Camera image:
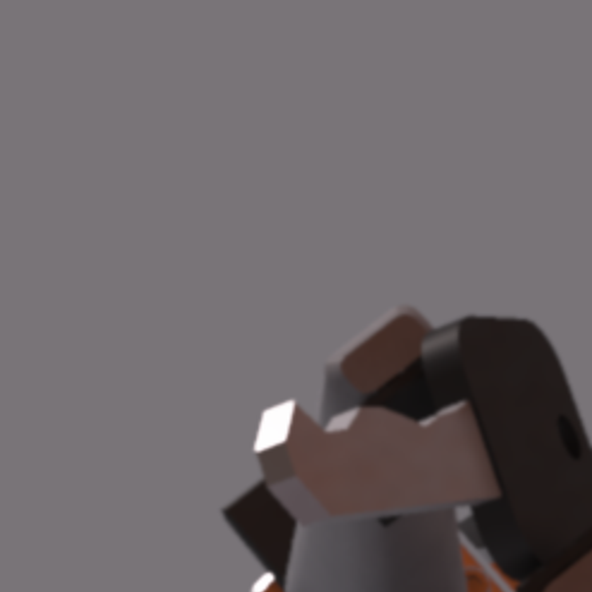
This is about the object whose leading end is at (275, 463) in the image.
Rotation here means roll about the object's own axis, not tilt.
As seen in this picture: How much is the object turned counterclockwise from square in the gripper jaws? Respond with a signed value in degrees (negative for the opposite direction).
-24

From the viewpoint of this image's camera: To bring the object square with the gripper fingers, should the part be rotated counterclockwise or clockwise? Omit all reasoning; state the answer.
counterclockwise

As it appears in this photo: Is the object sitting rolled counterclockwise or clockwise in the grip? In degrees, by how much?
clockwise, 24 degrees
